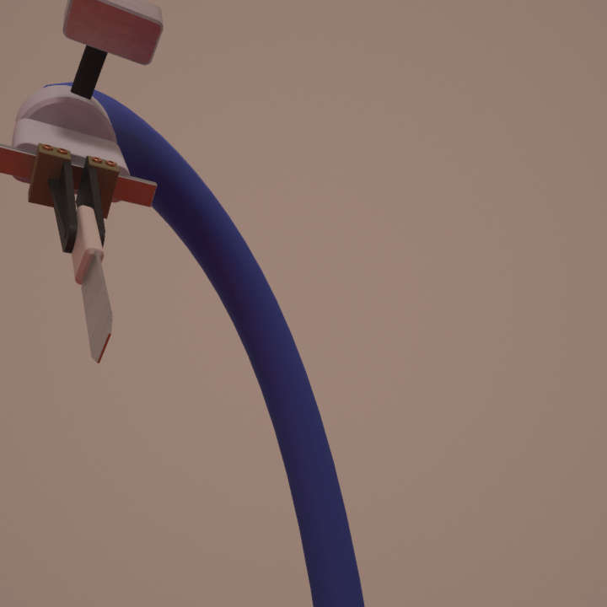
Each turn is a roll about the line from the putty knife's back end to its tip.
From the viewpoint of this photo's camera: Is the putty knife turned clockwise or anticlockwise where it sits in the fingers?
clockwise

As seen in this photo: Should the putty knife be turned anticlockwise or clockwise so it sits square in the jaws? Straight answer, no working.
anticlockwise
